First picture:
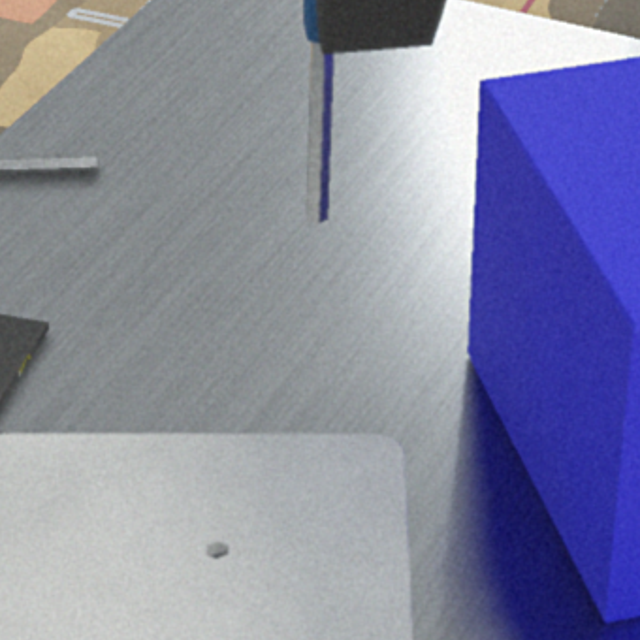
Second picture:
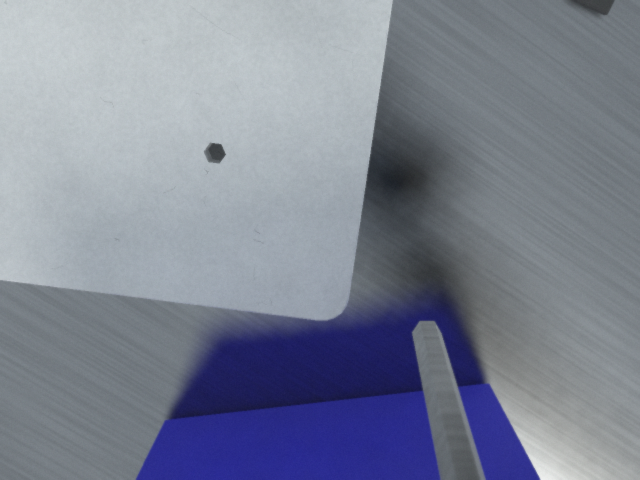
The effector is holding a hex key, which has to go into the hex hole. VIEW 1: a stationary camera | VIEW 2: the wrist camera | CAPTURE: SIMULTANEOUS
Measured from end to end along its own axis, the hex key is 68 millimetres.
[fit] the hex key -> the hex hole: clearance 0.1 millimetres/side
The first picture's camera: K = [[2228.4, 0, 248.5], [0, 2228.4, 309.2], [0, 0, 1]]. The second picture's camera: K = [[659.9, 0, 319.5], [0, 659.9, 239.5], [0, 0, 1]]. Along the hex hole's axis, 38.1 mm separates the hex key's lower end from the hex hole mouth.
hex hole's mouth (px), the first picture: [217, 549]
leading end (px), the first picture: [317, 217]
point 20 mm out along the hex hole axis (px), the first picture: [212, 453]
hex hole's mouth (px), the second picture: [214, 153]
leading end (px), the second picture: [426, 332]
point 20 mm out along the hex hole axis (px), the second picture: [193, 165]
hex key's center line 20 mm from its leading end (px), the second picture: [444, 404]
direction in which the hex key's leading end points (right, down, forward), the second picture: [0.06, -0.25, 0.97]
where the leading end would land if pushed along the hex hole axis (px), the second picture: [398, 260]
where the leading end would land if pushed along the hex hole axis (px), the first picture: [319, 401]
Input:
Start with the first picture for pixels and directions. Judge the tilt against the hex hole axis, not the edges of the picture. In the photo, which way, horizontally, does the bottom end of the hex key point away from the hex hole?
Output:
Left
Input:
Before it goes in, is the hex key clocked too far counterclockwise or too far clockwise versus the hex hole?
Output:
counterclockwise
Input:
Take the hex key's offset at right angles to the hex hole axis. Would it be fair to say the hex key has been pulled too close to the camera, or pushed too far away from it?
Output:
pushed
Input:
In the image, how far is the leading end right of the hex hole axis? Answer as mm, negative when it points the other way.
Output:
17.5
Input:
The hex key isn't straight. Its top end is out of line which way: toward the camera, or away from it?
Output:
toward
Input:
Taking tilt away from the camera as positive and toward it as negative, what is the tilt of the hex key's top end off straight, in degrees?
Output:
-2°
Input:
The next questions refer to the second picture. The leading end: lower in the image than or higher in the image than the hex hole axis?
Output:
lower
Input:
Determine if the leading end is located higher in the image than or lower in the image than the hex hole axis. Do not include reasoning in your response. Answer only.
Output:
lower
